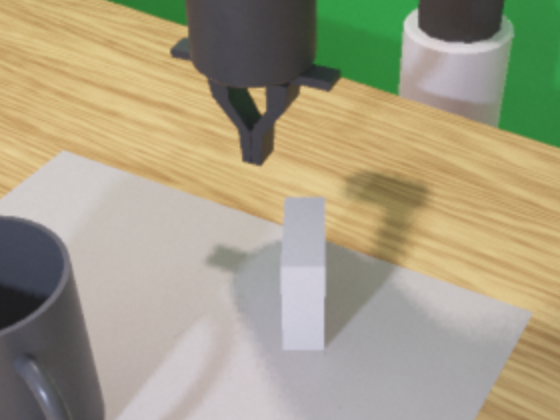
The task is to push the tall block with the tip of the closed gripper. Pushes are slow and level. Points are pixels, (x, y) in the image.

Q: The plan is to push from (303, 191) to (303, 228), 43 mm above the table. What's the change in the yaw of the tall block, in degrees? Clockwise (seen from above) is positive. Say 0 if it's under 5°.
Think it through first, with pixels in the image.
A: In the image, it goes mostly down.
The center of mass is at (304, 273). Projected to the push's height, it's at (304, 257).
The push's line passes through the center of mass.
Pushing down, through the center of mass, slides it with almost no turn.
Answer: 0
